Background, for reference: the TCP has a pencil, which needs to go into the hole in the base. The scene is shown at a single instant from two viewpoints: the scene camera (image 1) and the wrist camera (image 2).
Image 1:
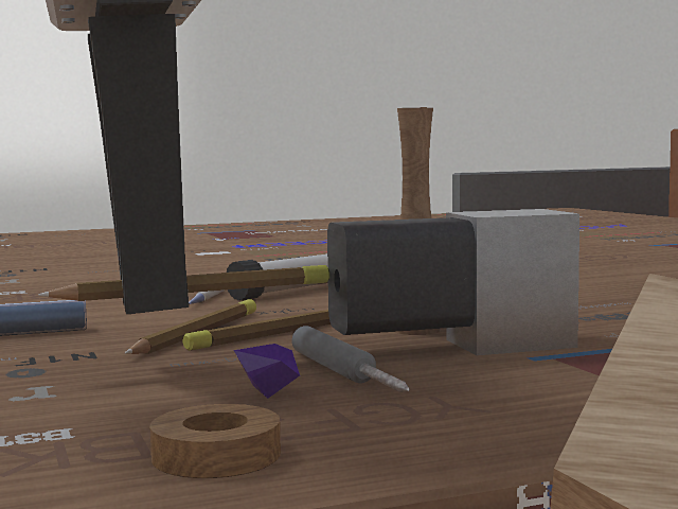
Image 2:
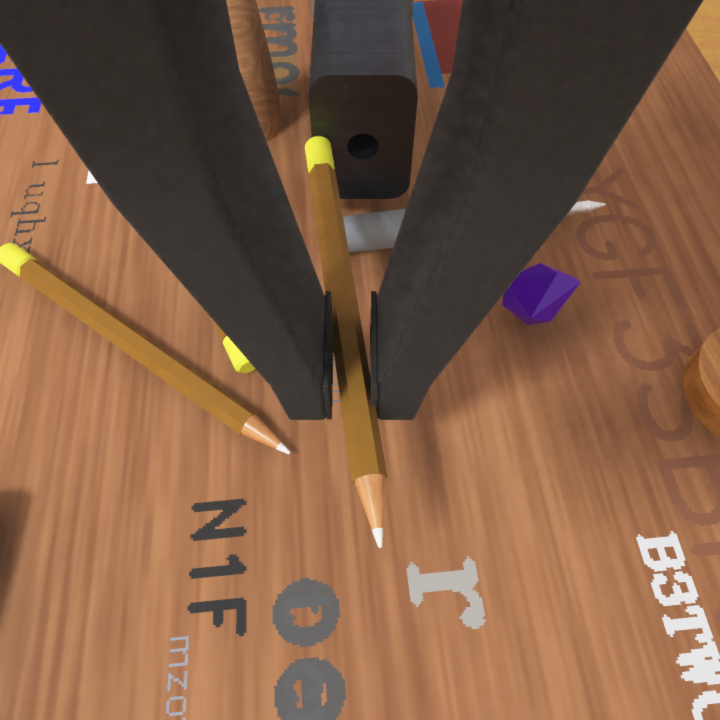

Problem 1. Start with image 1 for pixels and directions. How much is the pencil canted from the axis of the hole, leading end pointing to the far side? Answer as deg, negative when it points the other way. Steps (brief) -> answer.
If it were straight, the pencil would be seen about 76° from end-on
It's seen about 68° from end-on
Its rear end leans 76 - 68 = 8° to the near side, so its leading end points to the far side
Answer: 8
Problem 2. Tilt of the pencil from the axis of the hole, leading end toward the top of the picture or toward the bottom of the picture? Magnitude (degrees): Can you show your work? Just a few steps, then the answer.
Leading end at (327, 273)
50 mm back along its center line: (213, 282)
If it were straight, that would be at (209, 279)
The difference has a component of 2.4 px toward the bottom of the picture
At about 2.47 px/mm, that's 2.4 / 2.47 = 1.0 mm
Its rear end leans asin(1.0 / 50) = 1° that way, so its leading end points toward the top of the picture
Answer: up, 1°
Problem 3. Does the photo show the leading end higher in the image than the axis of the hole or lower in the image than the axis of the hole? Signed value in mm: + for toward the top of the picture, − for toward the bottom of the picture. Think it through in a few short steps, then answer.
Leading end at (327, 273), hole at (337, 280)
Gap along the axis ≈ 0.5 mm
Pushed straight in, it lands at (328, 273)
Its miss has a component of 7.5 px toward the top of the picture
Scale that way ≈ 2.4 px/mm
Offset = 7.5 / 2.4 = 3.1 mm
Answer: 3.1
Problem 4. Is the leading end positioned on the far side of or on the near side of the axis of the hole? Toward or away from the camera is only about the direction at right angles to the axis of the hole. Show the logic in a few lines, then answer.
Image 1: leading end at (327, 273), hole at (337, 280)
Image 2: leading end at (317, 144), hole at (362, 146)
Let g be the gap along the axis, d the offset away from image 1's camera, and s the offset downward in image 1
s ≈ -3.1 mm
In image 1 it looks 3.8 mm out along the axis: 0.97 g + 0.26 d = 3.8
In image 2 it looks -13.3 mm across the axis (right is positive): -0.99 d + 0.14 s = -13.3
Solving: g = 0.4 mm, d = 13.0 mm
Answer: far side
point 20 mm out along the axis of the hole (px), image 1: (289, 283)
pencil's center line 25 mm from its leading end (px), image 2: (327, 206)
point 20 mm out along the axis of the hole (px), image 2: (363, 195)
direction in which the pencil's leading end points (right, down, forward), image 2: [-0.14, -0.85, 0.50]
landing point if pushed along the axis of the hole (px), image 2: (317, 143)
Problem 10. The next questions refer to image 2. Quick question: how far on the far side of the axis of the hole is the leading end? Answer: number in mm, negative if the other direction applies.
-0.6
